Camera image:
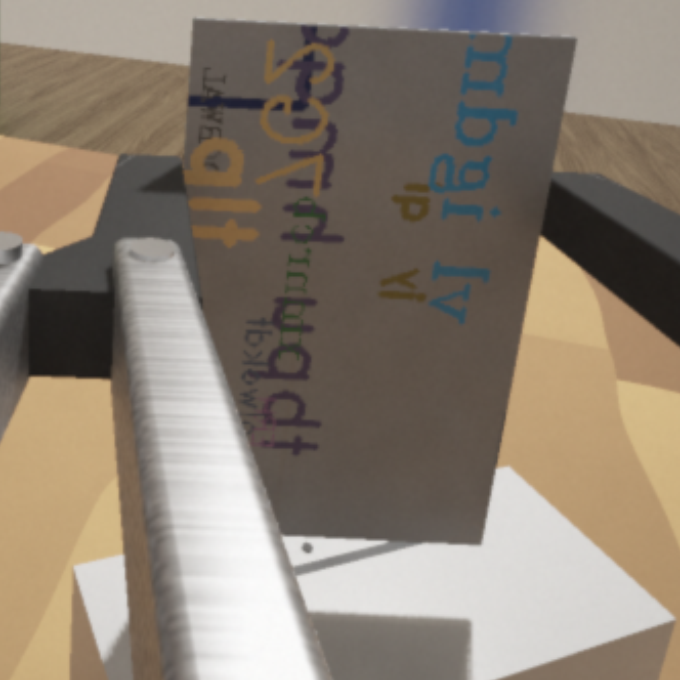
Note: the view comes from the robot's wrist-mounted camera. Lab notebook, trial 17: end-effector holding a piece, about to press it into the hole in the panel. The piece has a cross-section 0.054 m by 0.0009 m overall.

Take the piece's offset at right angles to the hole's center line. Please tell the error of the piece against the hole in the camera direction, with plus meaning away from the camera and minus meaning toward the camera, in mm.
-4.2 mm

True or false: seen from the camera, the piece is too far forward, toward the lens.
True

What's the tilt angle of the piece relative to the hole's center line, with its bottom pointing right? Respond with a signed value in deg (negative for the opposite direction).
0

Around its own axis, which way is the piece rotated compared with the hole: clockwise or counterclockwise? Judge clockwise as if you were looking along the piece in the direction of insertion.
Clockwise
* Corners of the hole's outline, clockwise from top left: [171, 596], [442, 528], [450, 537], [175, 607]

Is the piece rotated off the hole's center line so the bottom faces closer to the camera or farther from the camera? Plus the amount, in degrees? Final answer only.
Closer, 1°

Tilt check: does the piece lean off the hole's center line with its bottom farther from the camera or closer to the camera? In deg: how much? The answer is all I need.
Closer, 1°
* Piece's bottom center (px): [319, 536]
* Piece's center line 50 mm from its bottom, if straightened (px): [356, 265]
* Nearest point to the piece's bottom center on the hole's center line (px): [324, 519]
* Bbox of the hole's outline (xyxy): [171, 528, 450, 607]
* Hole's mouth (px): [318, 565]
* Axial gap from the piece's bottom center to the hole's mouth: 9.7 mm
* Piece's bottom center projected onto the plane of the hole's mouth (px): [313, 583]
